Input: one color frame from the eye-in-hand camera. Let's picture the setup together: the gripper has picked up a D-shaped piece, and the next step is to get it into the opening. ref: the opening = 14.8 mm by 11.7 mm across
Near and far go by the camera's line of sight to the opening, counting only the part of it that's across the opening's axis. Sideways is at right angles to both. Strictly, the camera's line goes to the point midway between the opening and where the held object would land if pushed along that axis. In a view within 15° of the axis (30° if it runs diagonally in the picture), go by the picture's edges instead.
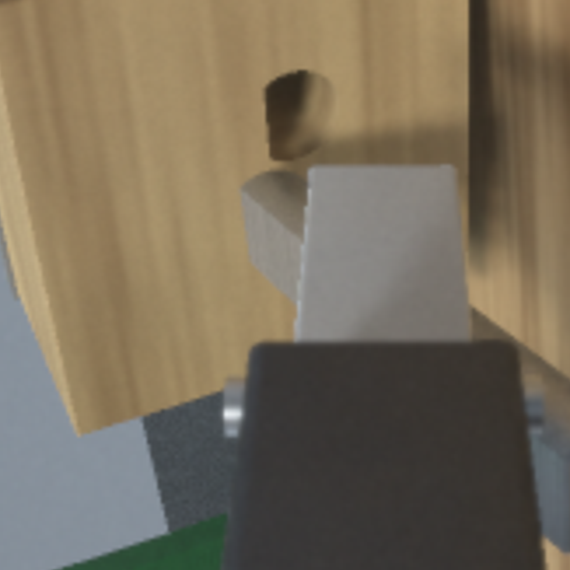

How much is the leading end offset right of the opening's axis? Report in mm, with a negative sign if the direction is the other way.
-11.8
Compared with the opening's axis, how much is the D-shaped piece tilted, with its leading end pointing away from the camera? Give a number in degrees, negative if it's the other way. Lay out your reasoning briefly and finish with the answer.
Leading end at (269, 215)
50 mm back along its center line: (455, 374)
If it were straight, that would be at (438, 437)
The difference has a component of 32.3 px towards the camera
At about 5.55 px/mm, that's 32.3 / 5.55 = 5.8 mm
Its tail end leans asin(5.8 / 50) = 7° that way, so its leading end points away from the camera
Answer: 7
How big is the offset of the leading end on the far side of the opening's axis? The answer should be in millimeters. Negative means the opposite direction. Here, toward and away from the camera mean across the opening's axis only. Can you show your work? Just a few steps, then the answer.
Leading end at (269, 215), opening at (293, 116)
Gap along the axis ≈ 8.7 mm
Pushed straight in, it lands at (246, 185)
Its miss has a component of 24.0 px away from the camera
Scale that way ≈ 5.43 px/mm
Offset = 24.0 / 5.43 = 4.4 mm
Answer: 4.4
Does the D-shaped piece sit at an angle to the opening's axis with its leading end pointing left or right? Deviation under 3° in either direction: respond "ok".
left
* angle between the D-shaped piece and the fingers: 31°
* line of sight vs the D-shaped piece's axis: 33°
